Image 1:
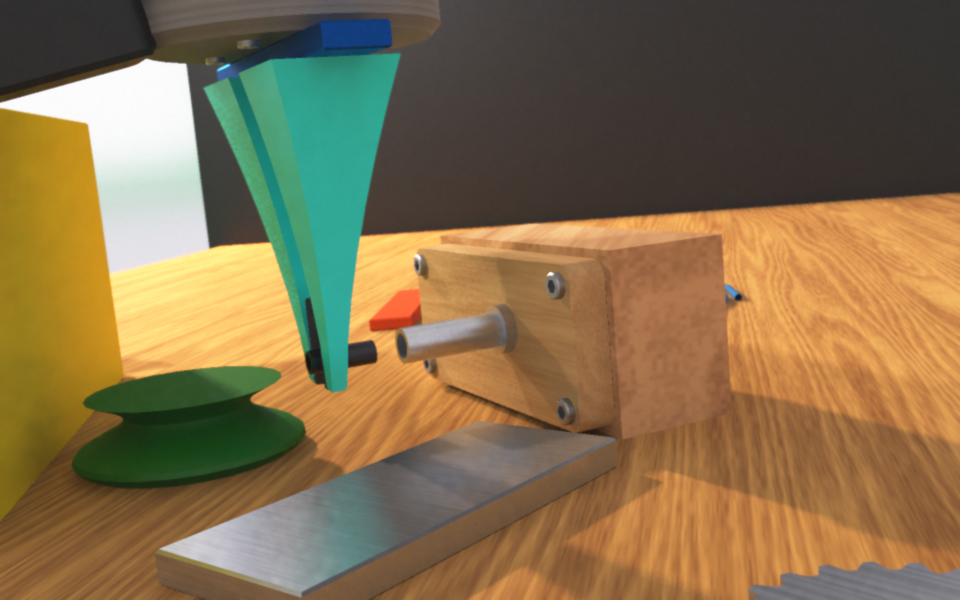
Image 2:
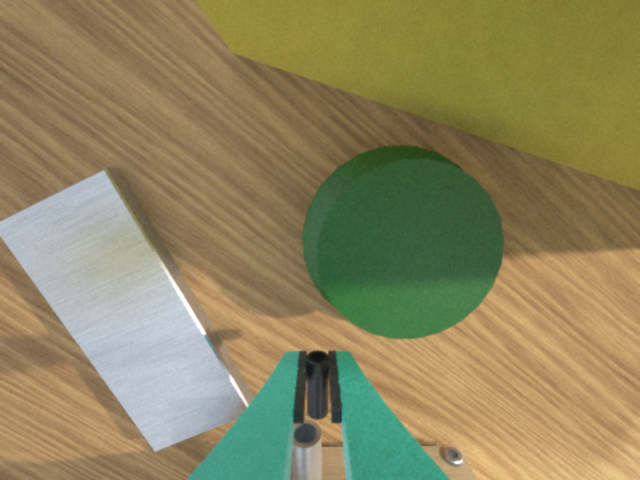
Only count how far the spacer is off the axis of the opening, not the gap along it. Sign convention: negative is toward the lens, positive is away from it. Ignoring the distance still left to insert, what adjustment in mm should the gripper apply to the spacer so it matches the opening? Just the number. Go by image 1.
-3.8
